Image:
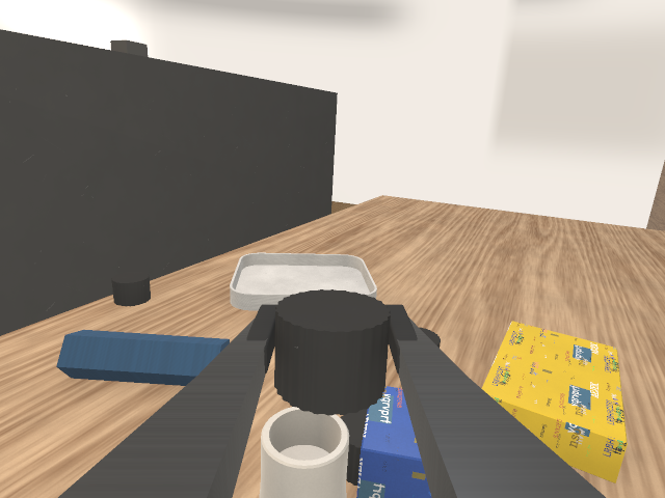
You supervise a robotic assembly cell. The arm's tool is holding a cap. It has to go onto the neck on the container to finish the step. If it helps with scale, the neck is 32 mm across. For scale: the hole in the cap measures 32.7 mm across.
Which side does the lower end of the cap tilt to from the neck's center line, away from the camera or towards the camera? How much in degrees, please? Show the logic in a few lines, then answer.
If it were straight, the cap would be seen about 56° from end-on
It's seen about 59° from end-on
Its top leans 59 - 56 = 3° away from the camera, so its lower end points towards the camera
Answer: Towards, 3 deg

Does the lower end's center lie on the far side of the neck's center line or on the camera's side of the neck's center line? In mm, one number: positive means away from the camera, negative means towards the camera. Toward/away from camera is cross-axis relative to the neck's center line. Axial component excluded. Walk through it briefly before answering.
Lower end at (329, 381), neck at (305, 432)
Gap along the axis ≈ 25.9 mm
Pushed straight on, it lands at (326, 446)
Its miss has a component of 12.6 px towards the camera
Scale that way ≈ 2.03 px/mm
Offset = 12.6 / 2.03 = 6.2 mm
Answer: -6.2

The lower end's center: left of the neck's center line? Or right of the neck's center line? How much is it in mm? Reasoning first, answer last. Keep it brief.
Lower end at (329, 381), neck at (305, 432)
Gap along the axis ≈ 25.9 mm
Pushed straight on, it lands at (326, 446)
Its miss has a component of 21.2 px right
Scale that way ≈ 2.81 px/mm
Offset = 21.2 / 2.81 = 7.5 mm
Answer: Right, 7.5 mm

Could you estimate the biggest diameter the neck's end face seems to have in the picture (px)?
85 px

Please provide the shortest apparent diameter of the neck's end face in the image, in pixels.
60 px

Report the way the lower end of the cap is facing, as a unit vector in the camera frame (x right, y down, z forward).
[-0.04, 0.97, 0.22]

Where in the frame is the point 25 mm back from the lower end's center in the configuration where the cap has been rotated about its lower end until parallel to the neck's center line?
(333, 313)
